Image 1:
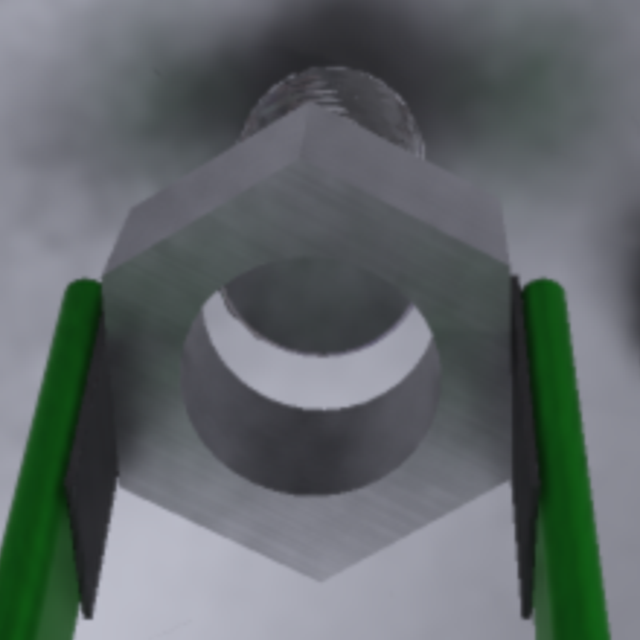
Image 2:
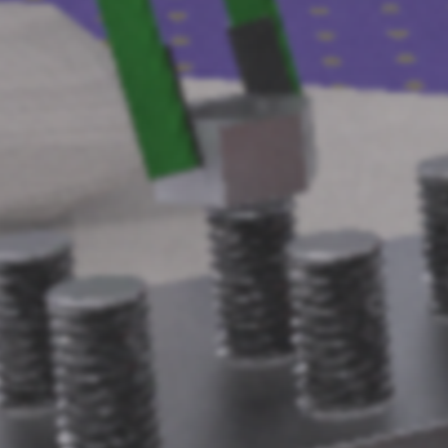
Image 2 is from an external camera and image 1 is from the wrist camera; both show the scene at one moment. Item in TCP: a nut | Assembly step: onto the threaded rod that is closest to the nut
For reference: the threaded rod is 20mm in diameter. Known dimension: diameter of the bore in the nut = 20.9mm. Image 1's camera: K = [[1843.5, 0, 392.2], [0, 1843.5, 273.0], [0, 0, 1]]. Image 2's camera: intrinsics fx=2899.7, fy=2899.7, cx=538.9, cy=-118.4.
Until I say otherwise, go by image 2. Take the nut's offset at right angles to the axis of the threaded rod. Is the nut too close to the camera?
No.
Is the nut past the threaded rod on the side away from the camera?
Yes
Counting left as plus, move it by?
-2 mm
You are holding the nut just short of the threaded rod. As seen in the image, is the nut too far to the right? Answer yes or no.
No
